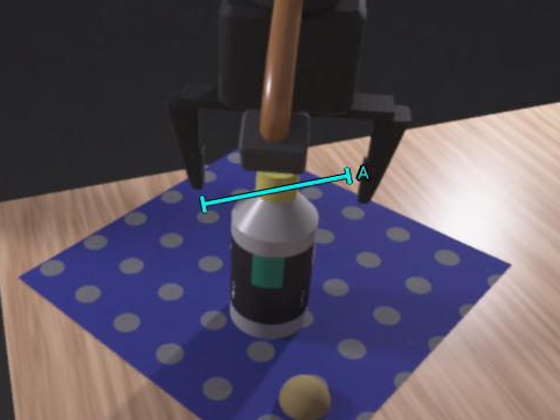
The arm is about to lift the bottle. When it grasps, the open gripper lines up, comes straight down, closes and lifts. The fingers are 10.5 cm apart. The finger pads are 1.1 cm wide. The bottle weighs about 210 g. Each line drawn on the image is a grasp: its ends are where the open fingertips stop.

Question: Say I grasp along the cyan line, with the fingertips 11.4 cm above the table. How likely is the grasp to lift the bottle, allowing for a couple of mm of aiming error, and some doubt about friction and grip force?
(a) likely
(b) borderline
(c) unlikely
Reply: a
